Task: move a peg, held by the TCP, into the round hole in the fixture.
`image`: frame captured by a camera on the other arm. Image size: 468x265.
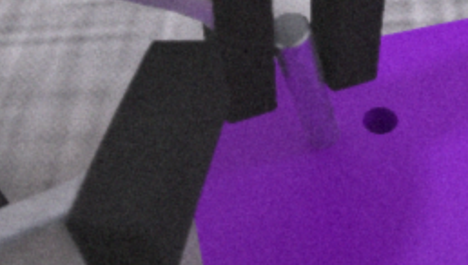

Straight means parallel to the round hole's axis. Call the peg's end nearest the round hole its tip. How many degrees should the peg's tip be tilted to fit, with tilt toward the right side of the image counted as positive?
-5°
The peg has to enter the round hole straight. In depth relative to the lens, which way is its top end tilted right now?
Toward the lens
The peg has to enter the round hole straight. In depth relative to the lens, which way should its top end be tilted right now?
Away from the lens
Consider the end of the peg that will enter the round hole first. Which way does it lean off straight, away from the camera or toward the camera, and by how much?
Away from the camera, 11°
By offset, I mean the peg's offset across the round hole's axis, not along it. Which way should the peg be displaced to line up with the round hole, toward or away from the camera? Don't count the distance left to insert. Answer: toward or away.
away
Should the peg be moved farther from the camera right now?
Yes
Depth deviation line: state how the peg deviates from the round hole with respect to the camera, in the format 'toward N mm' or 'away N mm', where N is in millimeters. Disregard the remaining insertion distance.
toward 3.2 mm
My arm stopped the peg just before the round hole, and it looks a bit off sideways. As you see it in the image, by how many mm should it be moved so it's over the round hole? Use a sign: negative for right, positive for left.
-11.6 mm
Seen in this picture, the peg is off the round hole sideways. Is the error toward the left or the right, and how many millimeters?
Toward the left, 11.6 mm
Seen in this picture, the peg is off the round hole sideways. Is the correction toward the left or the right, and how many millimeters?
Toward the right, 11.6 mm
